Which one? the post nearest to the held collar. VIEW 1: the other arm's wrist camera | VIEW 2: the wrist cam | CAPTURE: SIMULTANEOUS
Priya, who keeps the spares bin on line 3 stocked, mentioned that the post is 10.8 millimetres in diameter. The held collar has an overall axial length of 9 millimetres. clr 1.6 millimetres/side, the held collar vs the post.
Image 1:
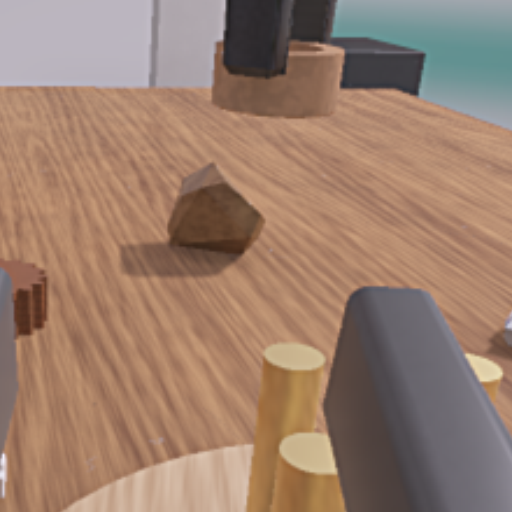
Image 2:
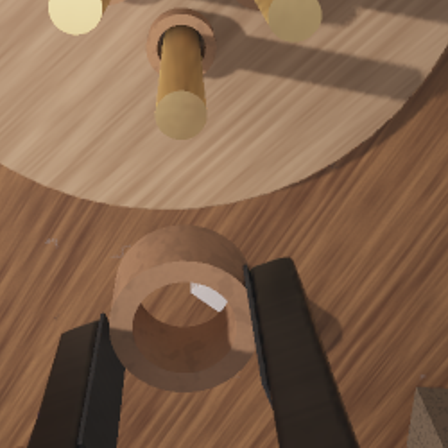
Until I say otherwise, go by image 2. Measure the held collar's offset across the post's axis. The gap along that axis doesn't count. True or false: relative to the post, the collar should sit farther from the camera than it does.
False
